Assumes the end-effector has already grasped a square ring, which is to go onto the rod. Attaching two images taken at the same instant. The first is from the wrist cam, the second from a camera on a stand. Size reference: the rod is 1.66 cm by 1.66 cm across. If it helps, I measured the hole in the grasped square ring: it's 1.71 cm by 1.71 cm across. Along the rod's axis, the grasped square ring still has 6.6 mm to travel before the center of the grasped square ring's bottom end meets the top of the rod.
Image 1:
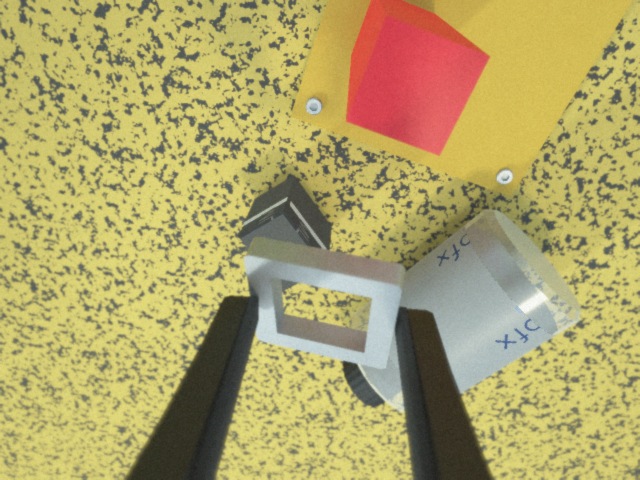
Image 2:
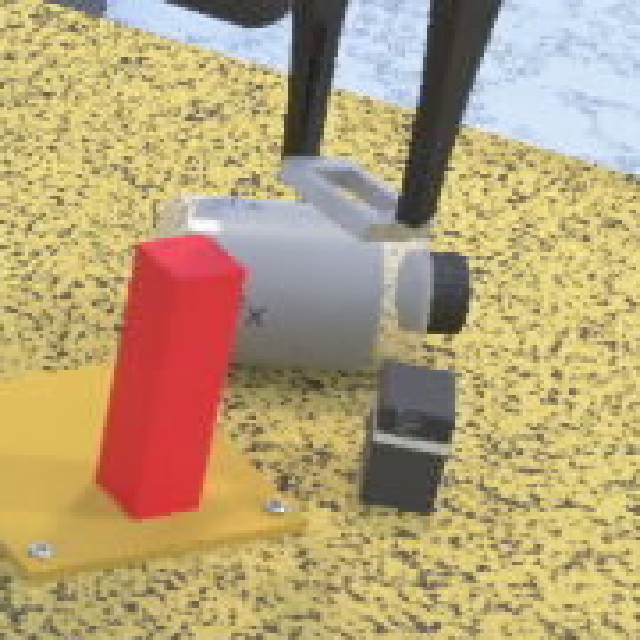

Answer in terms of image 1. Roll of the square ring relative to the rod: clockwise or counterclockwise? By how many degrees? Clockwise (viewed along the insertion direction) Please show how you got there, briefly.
Across its leading end, its midline runs from [259, 282] to [397, 311]
Matched to the rod, that would run from [260, 270] to [391, 322]
So it's rolled about 16° counterclockwise
Answer: 16 degrees counterclockwise
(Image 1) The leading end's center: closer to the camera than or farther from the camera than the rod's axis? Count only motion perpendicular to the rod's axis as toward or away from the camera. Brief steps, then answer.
Image 1: leading end at [326, 296], rod at [414, 90]
Image 2: leading end at [349, 208], rod at [191, 256]
Let g be the gap along the axis, d the offset away from image 1's camera, and s the offset to the right in image 1
s ≈ -15.7 mm
In image 1 it looks 26.3 mm out along the axis: 0.26 g + 0.89 d + 0.38 s = 26.3
In image 2 it looks 16.1 mm out along the axis: 0.89 g + 0.4 d + 0.23 s = 16.1
Solving: g = 6.7 mm, d = 34.3 mm
Answer: farther
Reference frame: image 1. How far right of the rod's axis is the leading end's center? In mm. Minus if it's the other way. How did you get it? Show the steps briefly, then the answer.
Leading end at [326, 296], rod at [414, 90]
Gap along the axis ≈ 6.6 mm
Pushed straight on, it lands at [328, 275]
Its miss has a component of 90.8 px left
Scale that way ≈ 5.77 px/mm
Offset = 90.8 / 5.77 = 15.7 mm
Answer: -15.7
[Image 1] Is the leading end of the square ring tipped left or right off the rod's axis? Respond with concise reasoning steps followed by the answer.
Leading end at [326, 296]
10 mm back along its center line: [312, 342]
If it were straight, that would be at [323, 333]
The difference has a component of 12.3 px left
At about 5.99 px/mm, that's 12.3 / 5.99 = 2.1 mm
Its tail end leans asin(2.1 / 10) = 12° that way, so its leading end points right
Answer: right
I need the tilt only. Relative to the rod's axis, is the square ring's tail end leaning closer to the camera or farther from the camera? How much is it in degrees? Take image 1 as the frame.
15 degrees farther
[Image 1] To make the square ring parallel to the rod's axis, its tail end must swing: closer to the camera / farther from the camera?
closer
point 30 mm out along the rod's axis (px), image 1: [444, 162]
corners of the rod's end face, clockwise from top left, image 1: [386, 15], [490, 56], [439, 156], [345, 121]
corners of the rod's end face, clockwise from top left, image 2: [136, 242], [203, 232], [246, 269], [178, 279]
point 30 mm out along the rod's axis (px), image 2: [215, 128]
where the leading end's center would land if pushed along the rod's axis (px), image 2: [343, 235]
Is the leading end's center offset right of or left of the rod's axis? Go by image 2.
right
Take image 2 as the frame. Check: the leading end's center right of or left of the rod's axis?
right
